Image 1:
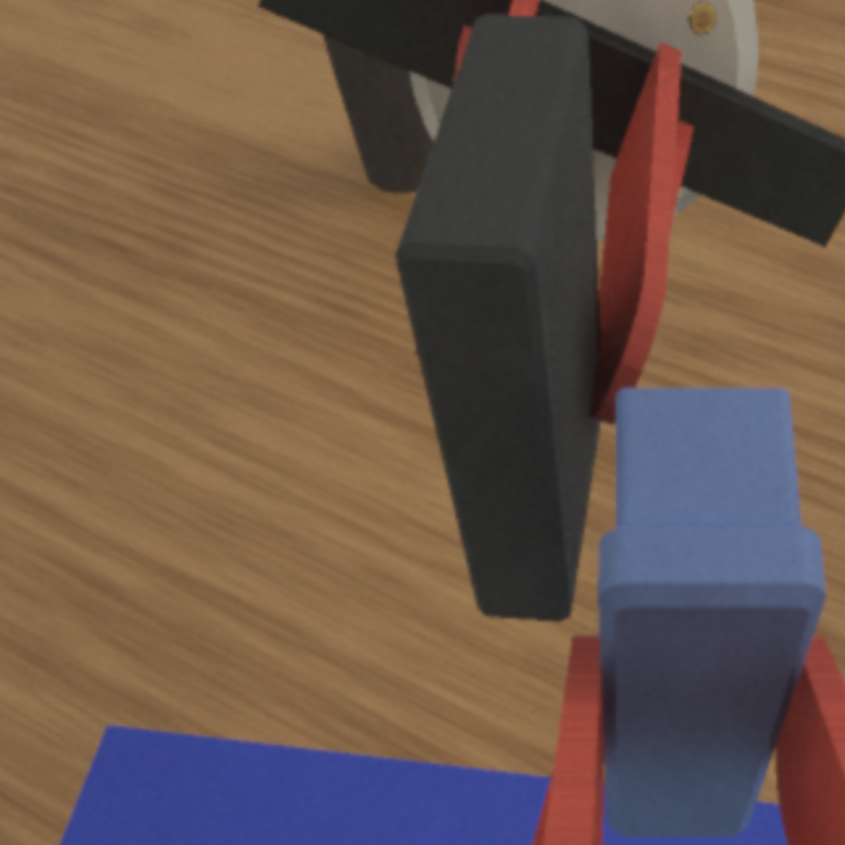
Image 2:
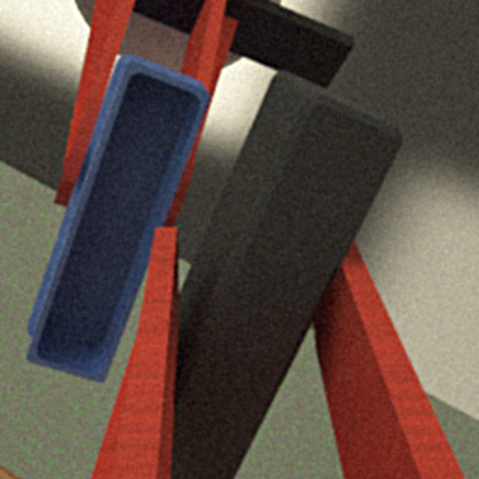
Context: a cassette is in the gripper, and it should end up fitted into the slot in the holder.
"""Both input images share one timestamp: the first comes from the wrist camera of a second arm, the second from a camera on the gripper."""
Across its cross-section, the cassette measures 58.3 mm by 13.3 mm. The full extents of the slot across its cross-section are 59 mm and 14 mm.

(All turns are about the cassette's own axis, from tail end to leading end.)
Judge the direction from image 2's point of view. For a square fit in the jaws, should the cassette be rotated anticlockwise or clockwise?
Anticlockwise
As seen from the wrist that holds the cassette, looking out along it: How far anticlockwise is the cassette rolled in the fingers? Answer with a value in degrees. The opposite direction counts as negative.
-22
